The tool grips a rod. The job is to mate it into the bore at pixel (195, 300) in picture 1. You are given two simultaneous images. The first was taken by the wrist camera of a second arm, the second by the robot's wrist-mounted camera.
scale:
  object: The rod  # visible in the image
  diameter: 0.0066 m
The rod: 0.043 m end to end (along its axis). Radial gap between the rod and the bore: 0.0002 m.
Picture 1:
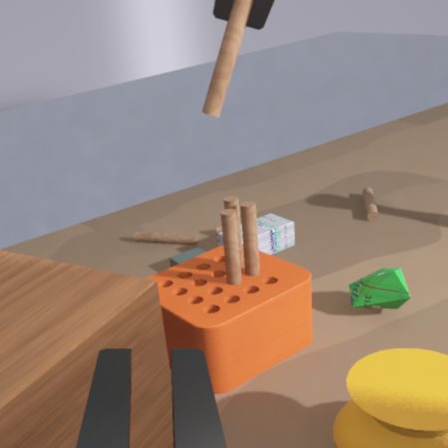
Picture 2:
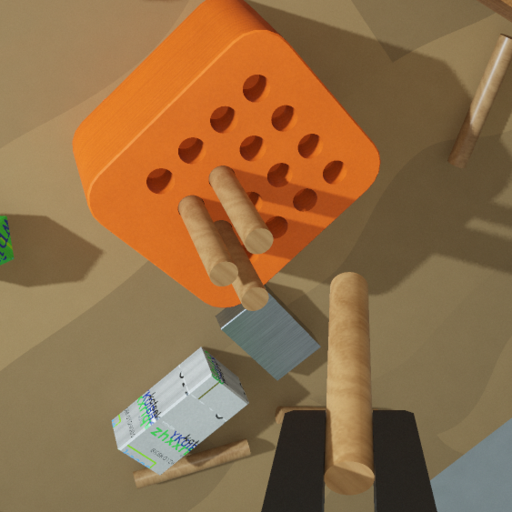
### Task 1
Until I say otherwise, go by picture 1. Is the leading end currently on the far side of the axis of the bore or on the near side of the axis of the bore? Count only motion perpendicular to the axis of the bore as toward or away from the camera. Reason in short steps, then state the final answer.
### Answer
Picture 1: leading end at (210, 113), bore at (195, 300)
Picture 2: leading end at (349, 287), bore at (284, 118)
Let g be the gap along the axis, d the offset away from picture 1's camera, and s the offset to the right in picture 1
s ≈ 13.5 mm
In picture 1 it looks 66.8 mm out along the axis: 0.87 g + 0.49 d - 0.01 s = 66.8
In picture 2 it looks -10.0 mm across the axis (right is positive): -0.55 d - 0.83 s = -10.0
Solving: g = 78.2 mm, d = -2.2 mm
So: Near side
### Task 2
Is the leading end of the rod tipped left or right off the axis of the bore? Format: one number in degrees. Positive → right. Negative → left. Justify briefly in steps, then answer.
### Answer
Leading end at (210, 113)
30 mm back along its center line: (235, 29)
If it were straight, that would be at (202, 27)
The difference has a component of 32.4 px right
At about 2.93 px/mm, that's 32.4 / 2.93 = 11.1 mm
Its back end leans asin(11.1 / 30) = 22° that way, so its leading end points left
So: -22
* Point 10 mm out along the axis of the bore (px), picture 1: (192, 279)
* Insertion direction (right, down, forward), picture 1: [0.13, 0.89, 0.44]
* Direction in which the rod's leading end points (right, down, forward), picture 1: [-0.24, 0.87, 0.43]
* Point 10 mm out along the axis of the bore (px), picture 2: (297, 133)
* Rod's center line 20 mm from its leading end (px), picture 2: (349, 364)
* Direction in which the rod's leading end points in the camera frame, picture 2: [0.00, -0.61, 0.79]
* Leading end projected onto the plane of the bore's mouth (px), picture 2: (231, 118)
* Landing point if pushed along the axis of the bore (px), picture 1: (227, 299)
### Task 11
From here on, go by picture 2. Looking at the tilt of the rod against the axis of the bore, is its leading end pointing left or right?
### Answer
Right
